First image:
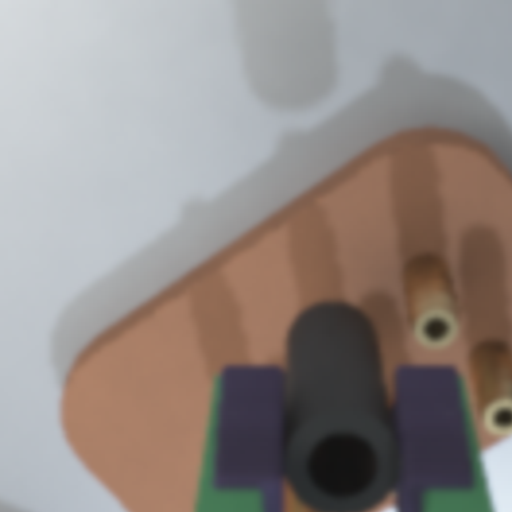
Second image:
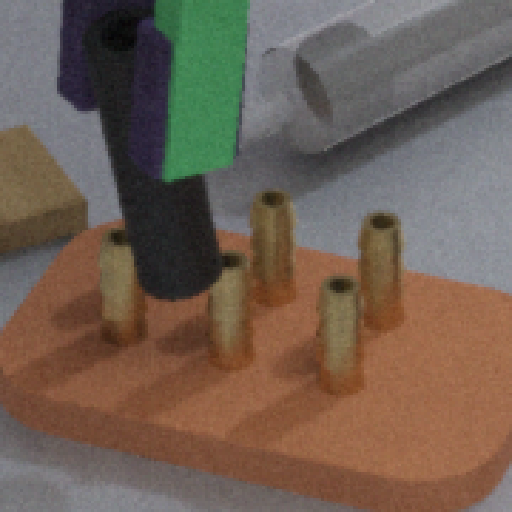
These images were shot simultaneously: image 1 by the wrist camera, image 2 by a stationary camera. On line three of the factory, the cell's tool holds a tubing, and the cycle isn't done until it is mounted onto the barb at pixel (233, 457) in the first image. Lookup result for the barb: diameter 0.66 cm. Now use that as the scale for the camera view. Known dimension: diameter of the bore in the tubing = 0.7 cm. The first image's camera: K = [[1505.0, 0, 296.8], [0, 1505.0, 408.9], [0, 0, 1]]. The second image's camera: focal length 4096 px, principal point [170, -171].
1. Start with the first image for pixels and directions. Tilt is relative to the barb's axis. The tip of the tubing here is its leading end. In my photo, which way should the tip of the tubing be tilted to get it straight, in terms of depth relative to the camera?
Toward the camera

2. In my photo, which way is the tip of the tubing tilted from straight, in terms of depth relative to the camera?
Away from the camera

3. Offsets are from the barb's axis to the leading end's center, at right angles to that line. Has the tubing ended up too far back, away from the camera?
No

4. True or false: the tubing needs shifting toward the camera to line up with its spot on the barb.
False

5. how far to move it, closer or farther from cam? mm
farther, 17.2 mm

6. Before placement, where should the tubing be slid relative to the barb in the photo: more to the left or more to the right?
It should be slid more to the left.

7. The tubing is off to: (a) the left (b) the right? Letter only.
b
